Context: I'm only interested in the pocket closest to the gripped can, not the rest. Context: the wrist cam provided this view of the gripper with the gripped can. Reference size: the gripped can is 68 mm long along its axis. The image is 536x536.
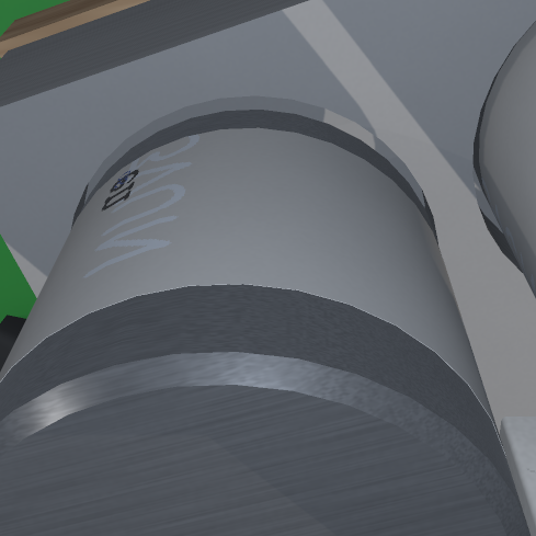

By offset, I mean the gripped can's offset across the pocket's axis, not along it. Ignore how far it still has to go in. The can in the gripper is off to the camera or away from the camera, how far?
To the camera, 3.4 mm.
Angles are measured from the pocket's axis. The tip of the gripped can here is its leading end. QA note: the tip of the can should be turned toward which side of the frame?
Left
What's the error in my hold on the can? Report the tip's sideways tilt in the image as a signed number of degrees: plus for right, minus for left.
2°
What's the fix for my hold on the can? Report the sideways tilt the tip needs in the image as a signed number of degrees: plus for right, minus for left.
-2°
